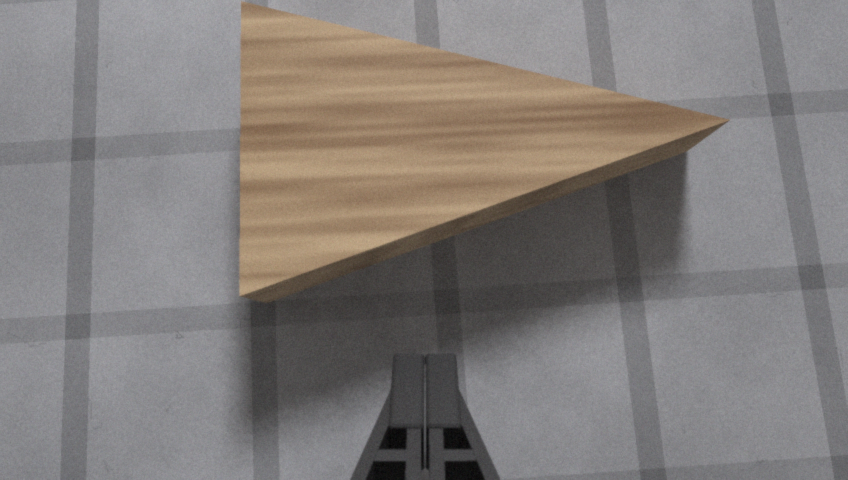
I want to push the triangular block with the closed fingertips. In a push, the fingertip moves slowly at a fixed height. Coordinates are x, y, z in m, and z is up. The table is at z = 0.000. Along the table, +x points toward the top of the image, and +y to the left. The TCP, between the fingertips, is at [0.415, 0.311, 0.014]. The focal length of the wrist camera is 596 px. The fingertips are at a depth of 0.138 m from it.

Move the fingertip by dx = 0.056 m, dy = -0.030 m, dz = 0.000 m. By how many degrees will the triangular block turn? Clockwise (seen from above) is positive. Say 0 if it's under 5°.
-20
